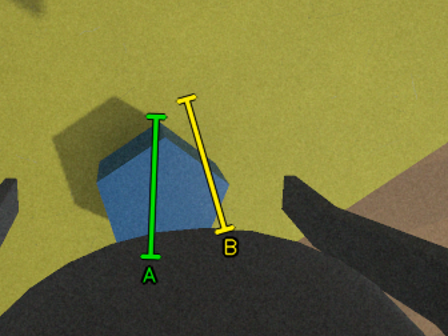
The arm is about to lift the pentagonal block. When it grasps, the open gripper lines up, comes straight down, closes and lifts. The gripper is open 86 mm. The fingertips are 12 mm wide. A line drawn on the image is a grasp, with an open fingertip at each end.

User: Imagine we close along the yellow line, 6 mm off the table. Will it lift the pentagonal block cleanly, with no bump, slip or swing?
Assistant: No
